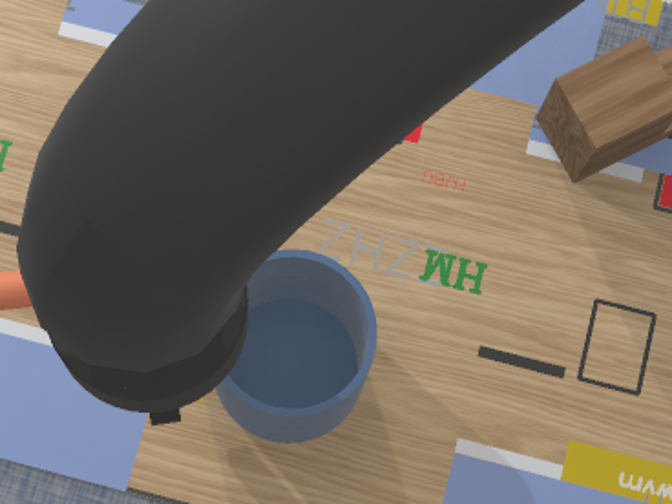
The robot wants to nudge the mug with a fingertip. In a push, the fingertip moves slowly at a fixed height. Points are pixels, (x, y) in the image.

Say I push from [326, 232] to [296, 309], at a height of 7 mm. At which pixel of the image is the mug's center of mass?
[279, 344]

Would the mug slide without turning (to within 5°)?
Yes
